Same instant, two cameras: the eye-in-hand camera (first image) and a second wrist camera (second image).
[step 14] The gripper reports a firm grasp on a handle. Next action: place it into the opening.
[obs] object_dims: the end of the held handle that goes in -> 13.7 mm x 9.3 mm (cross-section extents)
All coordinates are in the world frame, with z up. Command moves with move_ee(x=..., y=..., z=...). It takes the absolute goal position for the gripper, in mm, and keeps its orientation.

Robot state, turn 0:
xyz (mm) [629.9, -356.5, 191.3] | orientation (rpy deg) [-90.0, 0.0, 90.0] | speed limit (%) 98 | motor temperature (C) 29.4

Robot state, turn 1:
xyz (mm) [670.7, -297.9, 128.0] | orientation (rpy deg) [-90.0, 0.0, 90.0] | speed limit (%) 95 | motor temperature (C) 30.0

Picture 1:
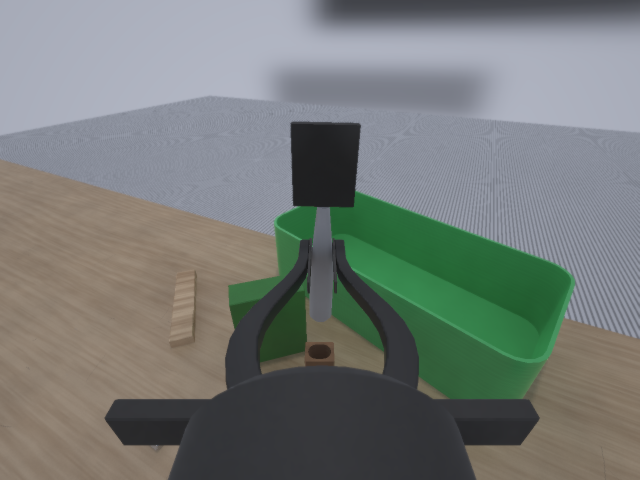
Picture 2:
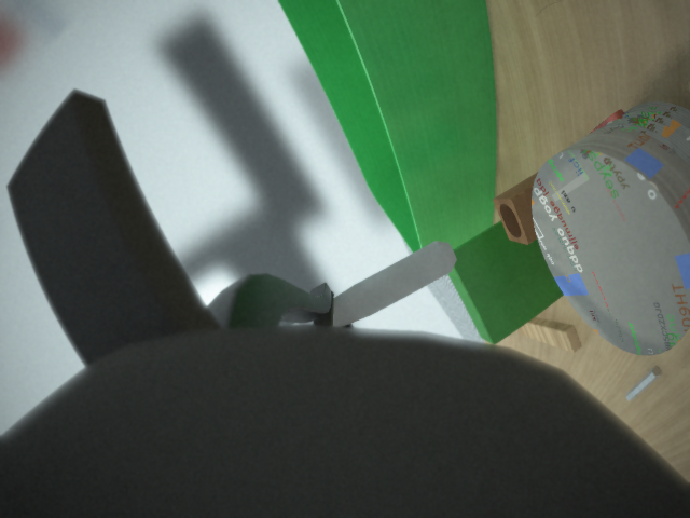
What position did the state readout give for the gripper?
[670.7, -297.9, 128.0]
